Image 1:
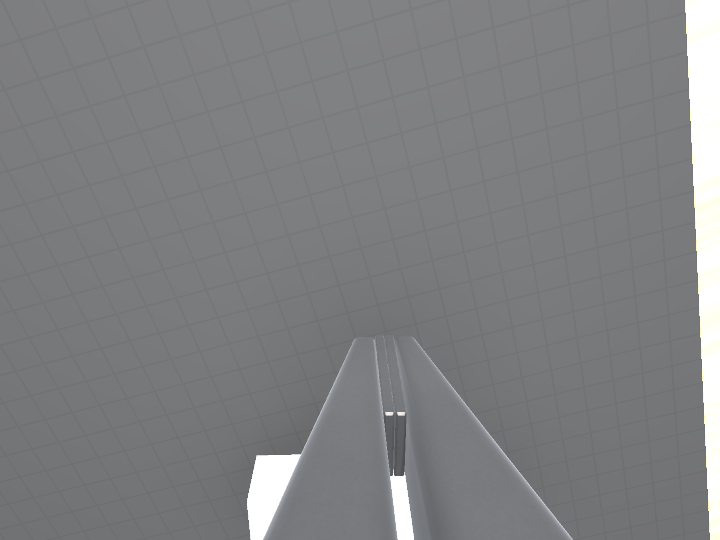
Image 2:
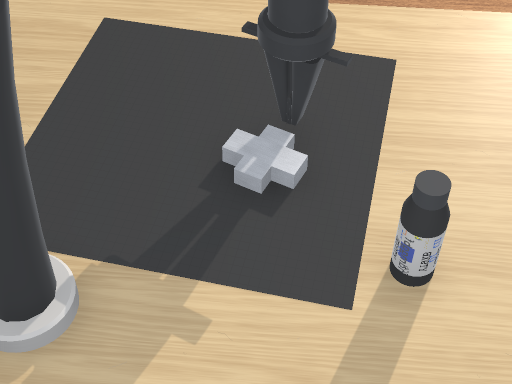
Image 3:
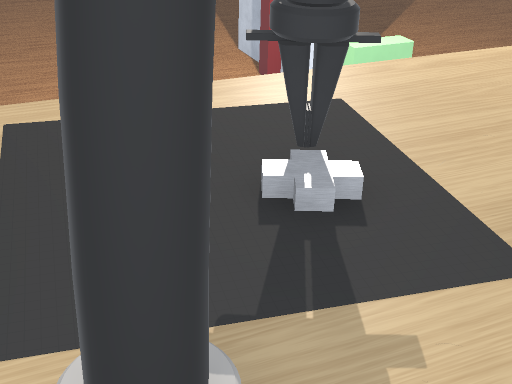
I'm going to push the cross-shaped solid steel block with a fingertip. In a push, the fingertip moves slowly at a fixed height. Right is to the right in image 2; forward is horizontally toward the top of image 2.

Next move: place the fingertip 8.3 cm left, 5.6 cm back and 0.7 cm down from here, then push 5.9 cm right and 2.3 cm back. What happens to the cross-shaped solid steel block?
It slides, and turns counterclockwise by about 40° (seen from above).
